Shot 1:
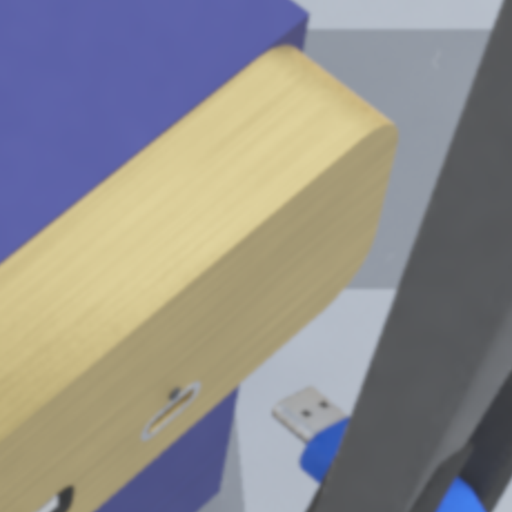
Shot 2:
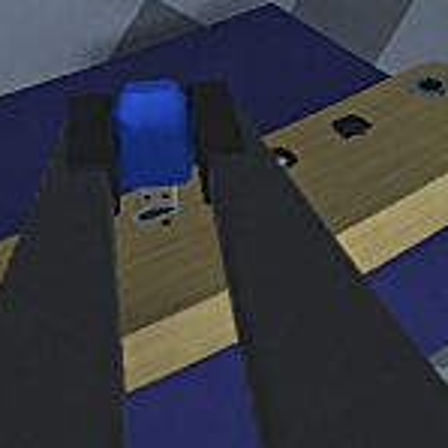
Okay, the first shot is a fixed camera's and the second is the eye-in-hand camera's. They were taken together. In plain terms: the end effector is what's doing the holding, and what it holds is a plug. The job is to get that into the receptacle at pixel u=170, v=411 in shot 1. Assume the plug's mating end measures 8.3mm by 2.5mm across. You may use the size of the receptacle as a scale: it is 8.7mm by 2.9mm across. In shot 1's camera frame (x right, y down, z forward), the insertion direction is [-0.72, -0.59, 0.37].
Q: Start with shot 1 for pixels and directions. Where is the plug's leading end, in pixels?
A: (290, 400)

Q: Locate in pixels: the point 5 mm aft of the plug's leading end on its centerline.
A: (321, 425)

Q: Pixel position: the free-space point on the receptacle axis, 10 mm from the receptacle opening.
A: (229, 460)

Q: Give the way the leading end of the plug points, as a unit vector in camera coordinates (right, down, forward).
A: [-0.70, -0.58, 0.40]

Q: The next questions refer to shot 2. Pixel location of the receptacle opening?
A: (156, 212)

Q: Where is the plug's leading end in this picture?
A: (157, 205)

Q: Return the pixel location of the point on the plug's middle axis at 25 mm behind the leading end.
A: (151, 103)

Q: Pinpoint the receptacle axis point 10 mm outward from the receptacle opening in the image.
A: (152, 177)

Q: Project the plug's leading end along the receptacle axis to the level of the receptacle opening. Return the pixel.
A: (162, 253)

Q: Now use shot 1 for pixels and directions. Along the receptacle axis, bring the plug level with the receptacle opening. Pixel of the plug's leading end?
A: (209, 332)

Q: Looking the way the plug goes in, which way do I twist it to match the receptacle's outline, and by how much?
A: Counterclockwise, 25.0°

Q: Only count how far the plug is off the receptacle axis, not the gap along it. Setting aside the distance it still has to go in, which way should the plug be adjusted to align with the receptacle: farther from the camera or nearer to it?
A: Farther

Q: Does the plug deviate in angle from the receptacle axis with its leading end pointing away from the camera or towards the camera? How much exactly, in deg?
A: Away, 2.3°

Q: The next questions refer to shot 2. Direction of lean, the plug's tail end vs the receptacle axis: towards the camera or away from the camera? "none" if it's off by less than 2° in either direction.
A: none

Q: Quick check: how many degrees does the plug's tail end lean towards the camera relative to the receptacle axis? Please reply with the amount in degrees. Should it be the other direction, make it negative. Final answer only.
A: 1.2
